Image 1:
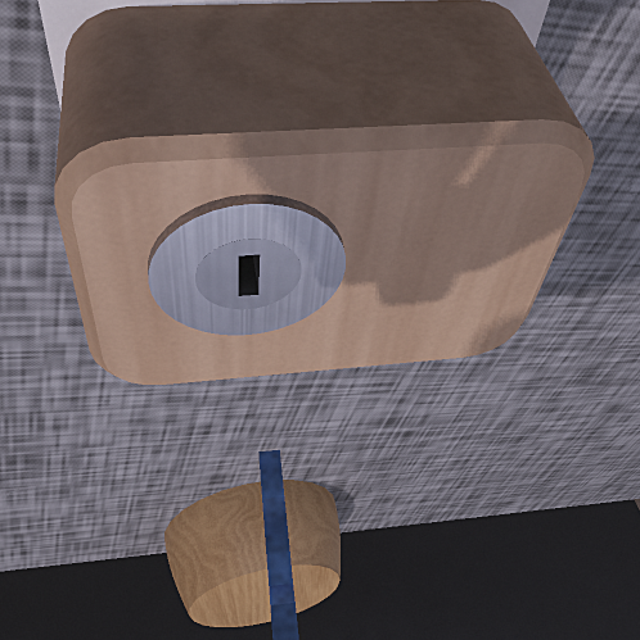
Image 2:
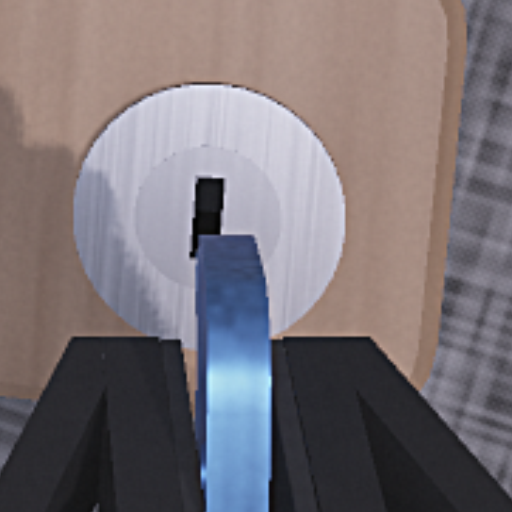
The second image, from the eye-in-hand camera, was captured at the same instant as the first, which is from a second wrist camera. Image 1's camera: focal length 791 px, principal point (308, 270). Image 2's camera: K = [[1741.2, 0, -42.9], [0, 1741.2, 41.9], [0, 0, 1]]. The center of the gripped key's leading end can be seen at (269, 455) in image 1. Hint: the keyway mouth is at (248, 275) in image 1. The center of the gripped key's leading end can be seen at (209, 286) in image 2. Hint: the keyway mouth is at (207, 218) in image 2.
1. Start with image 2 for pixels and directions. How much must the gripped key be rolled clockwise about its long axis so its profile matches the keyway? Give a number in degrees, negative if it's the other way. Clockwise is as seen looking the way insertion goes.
4
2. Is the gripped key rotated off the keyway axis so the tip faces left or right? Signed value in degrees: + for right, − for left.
-2
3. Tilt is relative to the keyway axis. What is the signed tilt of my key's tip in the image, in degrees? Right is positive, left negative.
-2°
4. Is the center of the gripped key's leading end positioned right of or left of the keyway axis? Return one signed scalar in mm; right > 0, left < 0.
0.4
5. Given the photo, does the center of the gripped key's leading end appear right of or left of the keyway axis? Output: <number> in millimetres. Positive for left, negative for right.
-0.4
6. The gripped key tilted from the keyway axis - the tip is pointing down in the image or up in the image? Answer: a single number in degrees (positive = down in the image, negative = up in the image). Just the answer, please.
-1
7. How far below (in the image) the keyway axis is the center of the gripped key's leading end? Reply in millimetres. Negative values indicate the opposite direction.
0.4
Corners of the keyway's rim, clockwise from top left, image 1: (238, 255), (259, 254), (258, 294), (238, 295)
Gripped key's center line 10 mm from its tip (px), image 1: (278, 551)
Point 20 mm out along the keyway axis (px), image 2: (204, 267)
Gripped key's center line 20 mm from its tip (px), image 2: (219, 364)
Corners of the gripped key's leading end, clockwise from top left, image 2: (195, 272), (224, 272), (223, 300), (195, 299)
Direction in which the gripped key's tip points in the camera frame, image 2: [0.11, -0.11, 0.99]
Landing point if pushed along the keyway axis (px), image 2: (212, 222)
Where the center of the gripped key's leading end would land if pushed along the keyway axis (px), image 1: (245, 274)
